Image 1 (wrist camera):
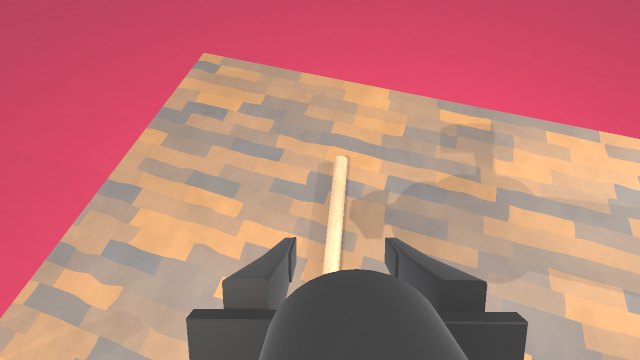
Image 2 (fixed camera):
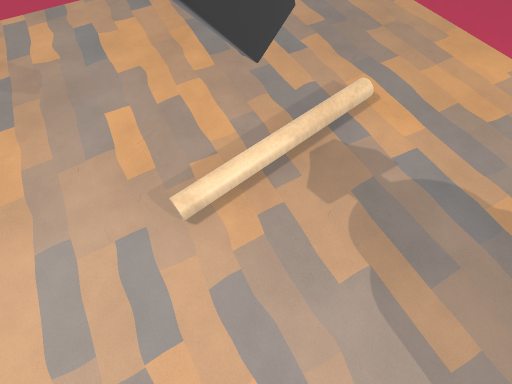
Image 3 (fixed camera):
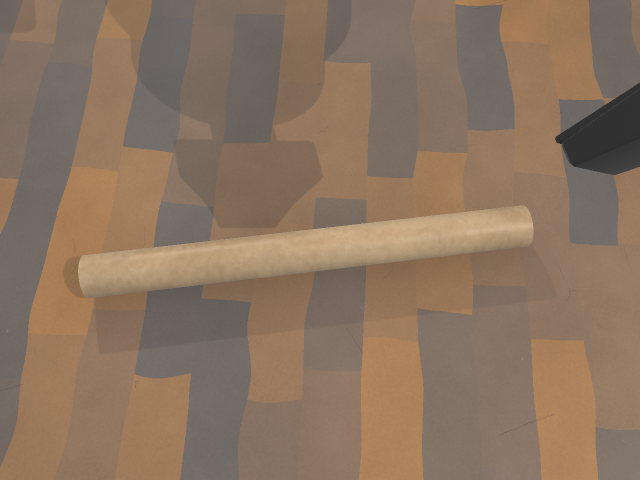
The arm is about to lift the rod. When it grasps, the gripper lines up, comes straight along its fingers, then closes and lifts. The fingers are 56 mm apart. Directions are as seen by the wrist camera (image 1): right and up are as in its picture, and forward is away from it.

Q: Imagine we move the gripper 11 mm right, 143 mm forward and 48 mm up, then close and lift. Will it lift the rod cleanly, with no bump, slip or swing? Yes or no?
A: Yes
